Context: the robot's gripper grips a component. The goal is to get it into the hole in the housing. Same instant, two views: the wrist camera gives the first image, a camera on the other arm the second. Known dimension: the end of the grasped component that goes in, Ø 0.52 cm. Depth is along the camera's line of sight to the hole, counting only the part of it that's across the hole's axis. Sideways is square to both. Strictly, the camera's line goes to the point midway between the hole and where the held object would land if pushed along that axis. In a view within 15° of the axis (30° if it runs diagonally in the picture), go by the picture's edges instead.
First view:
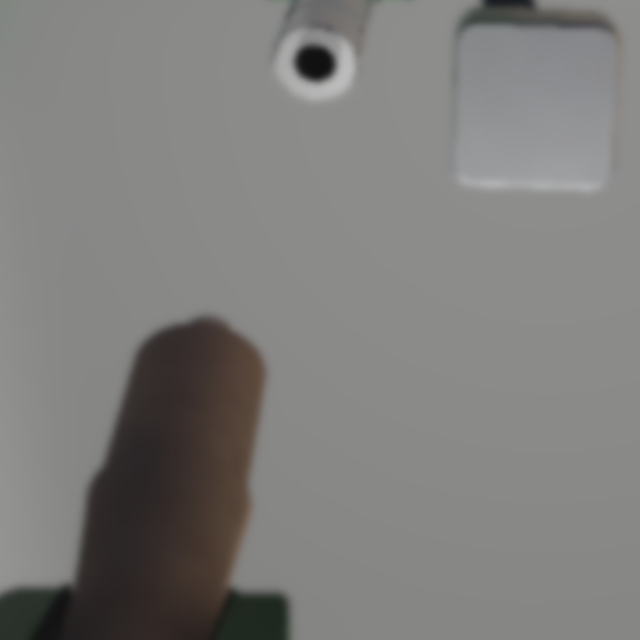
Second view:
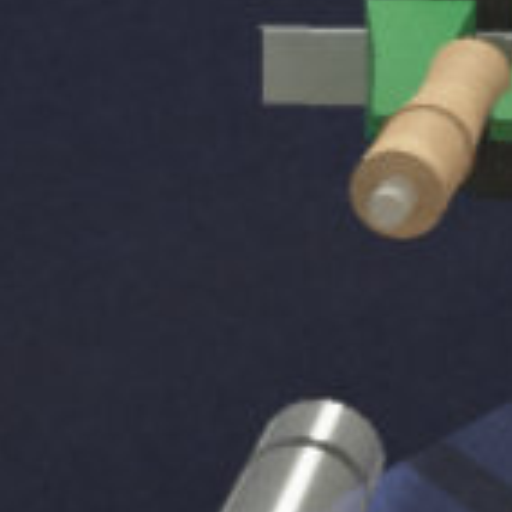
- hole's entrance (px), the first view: [315, 63]
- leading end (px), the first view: [208, 333]
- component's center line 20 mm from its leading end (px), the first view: [174, 482]
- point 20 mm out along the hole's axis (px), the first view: [292, 141]
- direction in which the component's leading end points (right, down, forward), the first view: [-0.07, -0.51, 0.86]
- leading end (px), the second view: [387, 211]
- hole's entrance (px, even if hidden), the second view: [323, 452]
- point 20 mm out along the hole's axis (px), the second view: [368, 353]
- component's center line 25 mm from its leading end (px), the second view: [429, 143]
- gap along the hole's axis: 51 mm
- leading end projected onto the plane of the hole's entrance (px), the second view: [278, 414]
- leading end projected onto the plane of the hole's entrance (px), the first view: [286, 89]

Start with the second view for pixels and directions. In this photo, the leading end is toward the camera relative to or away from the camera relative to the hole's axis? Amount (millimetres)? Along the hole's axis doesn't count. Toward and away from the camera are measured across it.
toward, 2 mm

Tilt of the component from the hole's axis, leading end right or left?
left

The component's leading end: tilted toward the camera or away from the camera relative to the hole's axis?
away

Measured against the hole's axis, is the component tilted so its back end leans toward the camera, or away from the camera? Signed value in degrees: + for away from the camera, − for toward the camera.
-3
